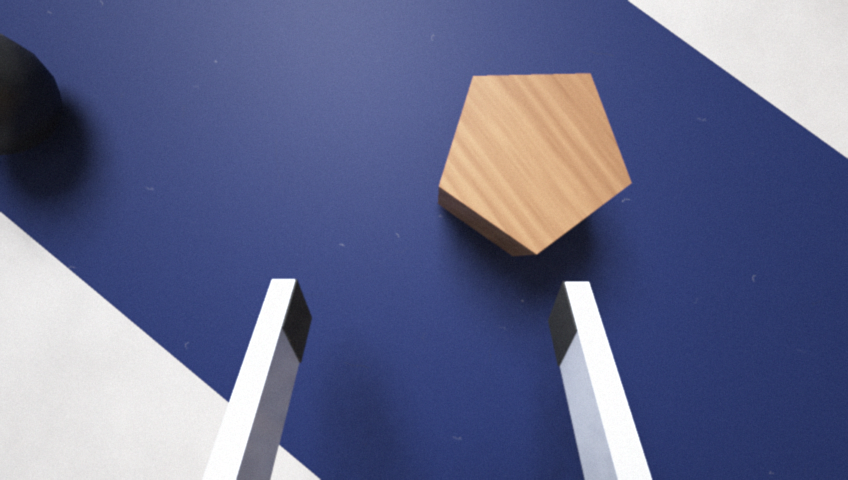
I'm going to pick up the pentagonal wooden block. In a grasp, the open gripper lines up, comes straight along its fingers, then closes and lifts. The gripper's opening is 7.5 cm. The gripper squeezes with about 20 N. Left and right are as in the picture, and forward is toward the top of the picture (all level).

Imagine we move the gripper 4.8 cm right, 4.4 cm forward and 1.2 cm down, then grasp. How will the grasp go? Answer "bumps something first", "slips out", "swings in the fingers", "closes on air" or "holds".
bumps something first

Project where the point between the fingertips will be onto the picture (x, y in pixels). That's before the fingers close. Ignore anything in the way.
(572, 165)

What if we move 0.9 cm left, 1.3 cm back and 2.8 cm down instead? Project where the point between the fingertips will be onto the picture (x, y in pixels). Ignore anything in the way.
(405, 330)

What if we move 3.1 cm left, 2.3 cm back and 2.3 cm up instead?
(301, 406)

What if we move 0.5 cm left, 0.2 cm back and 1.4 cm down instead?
(414, 303)

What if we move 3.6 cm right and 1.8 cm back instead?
(551, 361)

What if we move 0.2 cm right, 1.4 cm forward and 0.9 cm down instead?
(434, 255)
